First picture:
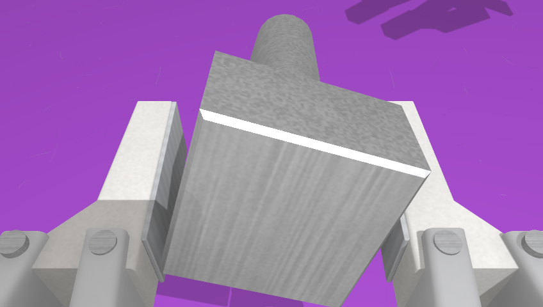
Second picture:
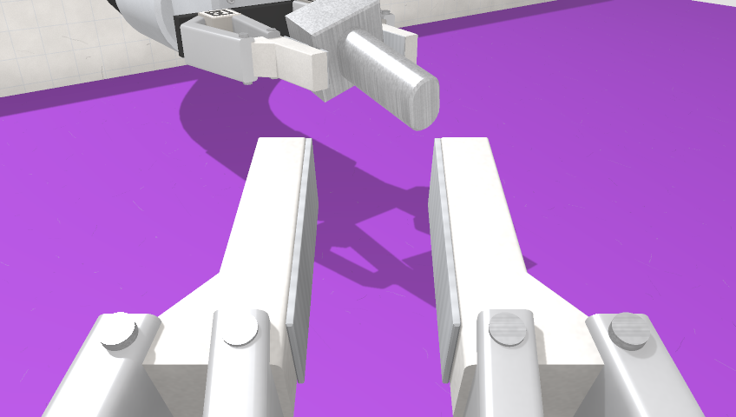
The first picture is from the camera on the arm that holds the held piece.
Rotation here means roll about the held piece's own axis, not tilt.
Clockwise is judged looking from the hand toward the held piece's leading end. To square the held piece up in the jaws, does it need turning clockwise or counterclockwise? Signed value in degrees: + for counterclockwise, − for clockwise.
18
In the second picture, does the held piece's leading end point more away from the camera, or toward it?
Toward
